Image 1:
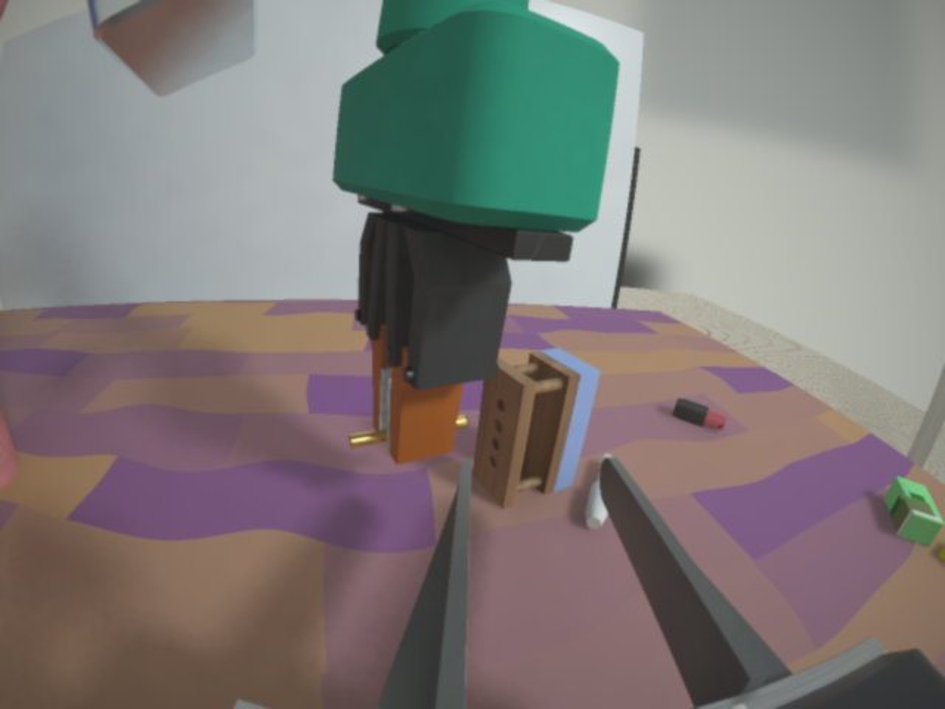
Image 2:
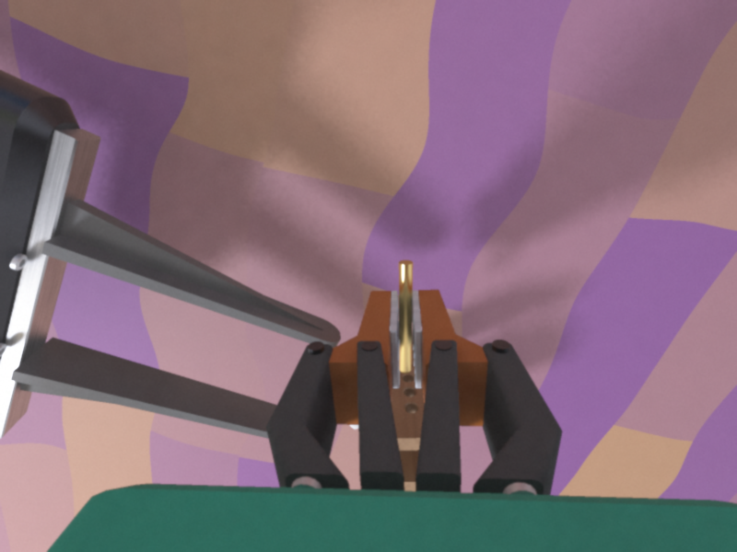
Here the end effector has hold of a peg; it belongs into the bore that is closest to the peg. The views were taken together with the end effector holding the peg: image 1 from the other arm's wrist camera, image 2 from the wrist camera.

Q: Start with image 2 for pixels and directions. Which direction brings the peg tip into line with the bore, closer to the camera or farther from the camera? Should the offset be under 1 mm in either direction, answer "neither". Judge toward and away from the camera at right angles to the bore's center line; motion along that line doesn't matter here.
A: closer

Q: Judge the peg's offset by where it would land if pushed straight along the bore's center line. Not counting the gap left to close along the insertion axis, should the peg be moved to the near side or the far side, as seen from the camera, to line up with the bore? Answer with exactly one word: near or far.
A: near

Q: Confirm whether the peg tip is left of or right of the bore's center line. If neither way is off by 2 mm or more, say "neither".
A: left

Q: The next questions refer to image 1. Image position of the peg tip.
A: [468, 420]

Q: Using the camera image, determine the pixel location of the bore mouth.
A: [500, 406]

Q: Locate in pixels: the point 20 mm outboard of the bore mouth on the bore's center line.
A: [458, 415]

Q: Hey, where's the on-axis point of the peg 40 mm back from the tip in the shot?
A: [371, 438]

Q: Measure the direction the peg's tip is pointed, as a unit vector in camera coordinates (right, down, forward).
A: [0.87, -0.10, 0.48]

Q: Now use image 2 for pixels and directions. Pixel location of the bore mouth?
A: [411, 407]

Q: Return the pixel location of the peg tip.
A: [405, 372]

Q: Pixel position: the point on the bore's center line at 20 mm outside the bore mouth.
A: [411, 368]

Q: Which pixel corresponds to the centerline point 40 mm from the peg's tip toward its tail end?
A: [405, 282]

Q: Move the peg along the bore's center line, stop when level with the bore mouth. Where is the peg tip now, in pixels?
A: [405, 404]

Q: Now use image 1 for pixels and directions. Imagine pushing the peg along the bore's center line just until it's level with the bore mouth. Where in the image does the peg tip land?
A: [502, 413]

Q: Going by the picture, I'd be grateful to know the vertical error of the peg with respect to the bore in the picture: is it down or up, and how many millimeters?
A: Down, 3 mm

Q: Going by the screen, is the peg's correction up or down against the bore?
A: The correction is up on the screen.
